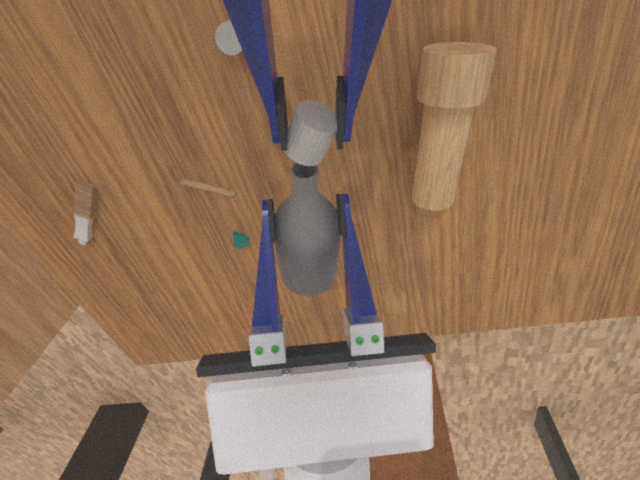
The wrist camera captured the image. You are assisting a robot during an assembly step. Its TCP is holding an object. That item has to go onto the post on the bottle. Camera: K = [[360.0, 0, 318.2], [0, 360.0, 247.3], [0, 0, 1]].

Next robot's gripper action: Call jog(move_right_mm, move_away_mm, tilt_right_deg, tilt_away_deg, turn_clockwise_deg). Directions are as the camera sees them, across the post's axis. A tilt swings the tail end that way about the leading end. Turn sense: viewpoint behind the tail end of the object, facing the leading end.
jog(0.0, 3.3, -20, 0, 0)

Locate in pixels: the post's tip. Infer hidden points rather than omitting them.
(304, 169)

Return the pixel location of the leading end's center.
(303, 149)

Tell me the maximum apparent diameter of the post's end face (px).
29 px

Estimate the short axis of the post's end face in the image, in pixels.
21 px

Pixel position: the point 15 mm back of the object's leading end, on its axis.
(316, 121)

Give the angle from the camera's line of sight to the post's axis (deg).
44.0°

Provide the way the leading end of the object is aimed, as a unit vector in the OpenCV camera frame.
[-0.35, 0.51, 0.79]

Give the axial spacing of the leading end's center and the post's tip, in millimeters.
14.6 mm

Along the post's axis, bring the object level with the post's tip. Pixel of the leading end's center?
(304, 174)

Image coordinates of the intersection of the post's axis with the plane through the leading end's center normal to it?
(303, 144)

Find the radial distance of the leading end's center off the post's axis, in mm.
3.3 mm
